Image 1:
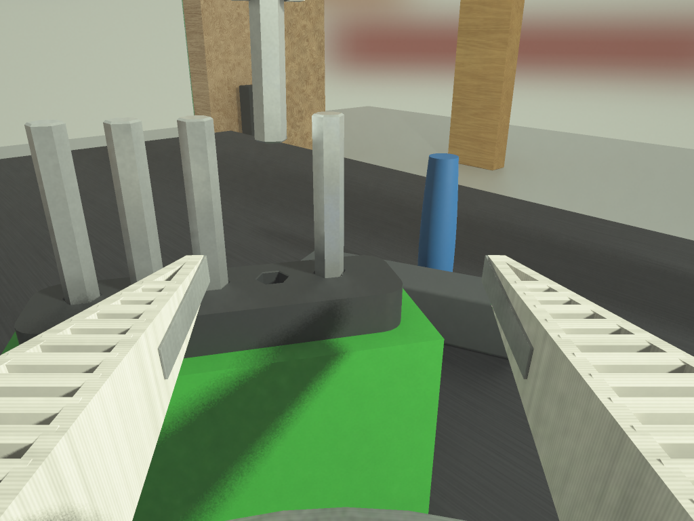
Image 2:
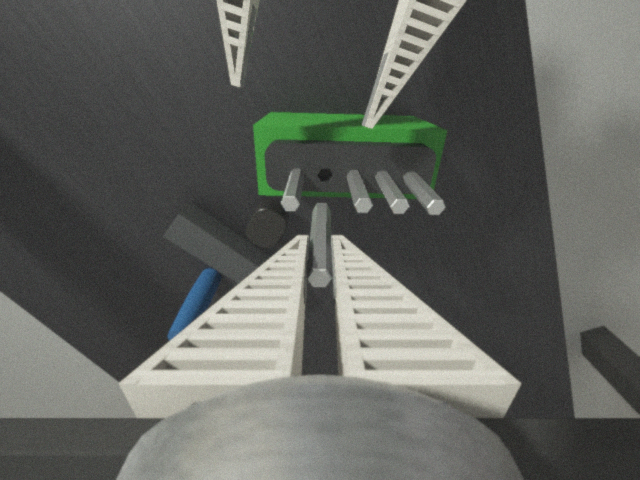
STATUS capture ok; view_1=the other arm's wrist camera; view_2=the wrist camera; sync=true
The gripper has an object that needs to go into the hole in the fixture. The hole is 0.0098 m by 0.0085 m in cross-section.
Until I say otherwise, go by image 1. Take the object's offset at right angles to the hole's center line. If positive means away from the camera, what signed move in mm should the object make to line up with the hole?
-6 mm
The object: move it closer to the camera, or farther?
Closer
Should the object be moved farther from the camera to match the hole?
No
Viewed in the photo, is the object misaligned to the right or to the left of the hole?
Right
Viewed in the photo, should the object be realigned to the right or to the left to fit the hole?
Left
